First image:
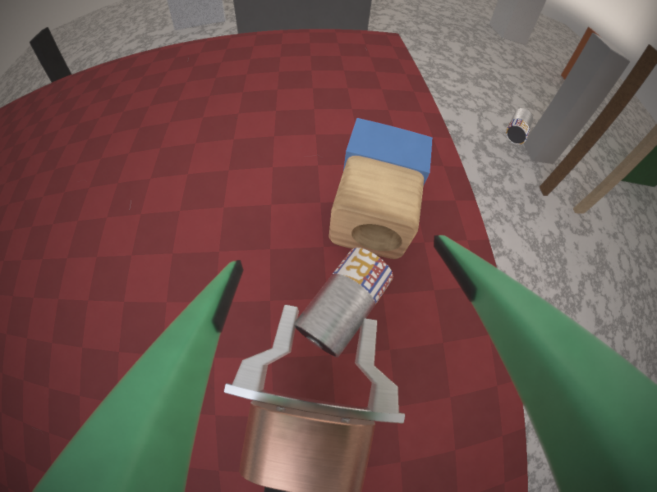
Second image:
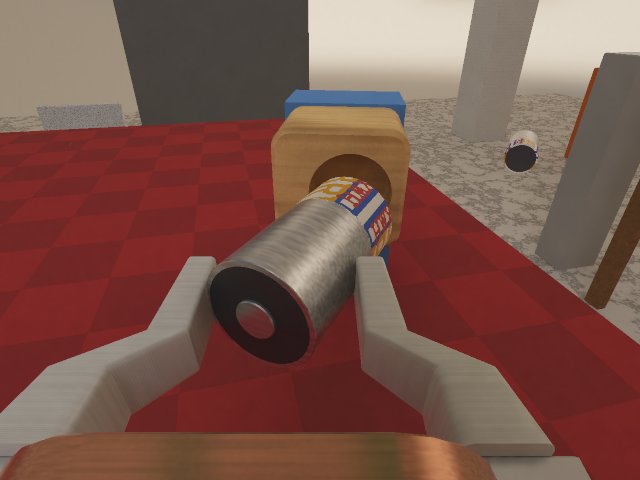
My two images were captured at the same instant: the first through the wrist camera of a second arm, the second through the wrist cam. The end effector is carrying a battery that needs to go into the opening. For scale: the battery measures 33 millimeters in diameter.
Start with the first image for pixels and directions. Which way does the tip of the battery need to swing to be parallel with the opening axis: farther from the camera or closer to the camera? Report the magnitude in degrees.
2° closer
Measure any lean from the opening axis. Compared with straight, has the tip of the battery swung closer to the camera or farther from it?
farther
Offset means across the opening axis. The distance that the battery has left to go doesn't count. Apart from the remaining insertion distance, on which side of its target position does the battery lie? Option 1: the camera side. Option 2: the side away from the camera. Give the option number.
2
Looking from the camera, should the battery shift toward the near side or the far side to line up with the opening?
Near side
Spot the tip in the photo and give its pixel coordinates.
(371, 264)
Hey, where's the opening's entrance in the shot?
(376, 238)
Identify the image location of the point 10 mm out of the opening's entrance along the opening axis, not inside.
(373, 251)
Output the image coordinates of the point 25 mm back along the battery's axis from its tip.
(349, 294)
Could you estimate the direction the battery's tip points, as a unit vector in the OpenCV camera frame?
[0.58, -0.72, 0.38]
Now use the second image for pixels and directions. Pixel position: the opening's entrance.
(349, 194)
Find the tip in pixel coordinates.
(349, 218)
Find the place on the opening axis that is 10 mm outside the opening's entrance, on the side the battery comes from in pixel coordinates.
(349, 204)
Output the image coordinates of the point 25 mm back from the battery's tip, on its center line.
(320, 249)
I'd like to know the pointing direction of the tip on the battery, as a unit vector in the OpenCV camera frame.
[0.44, -0.45, 0.77]
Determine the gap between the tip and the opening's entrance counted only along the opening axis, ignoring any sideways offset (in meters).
0.019
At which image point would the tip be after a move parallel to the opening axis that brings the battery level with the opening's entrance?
(350, 197)
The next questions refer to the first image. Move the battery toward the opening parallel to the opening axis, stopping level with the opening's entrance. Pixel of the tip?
(376, 239)
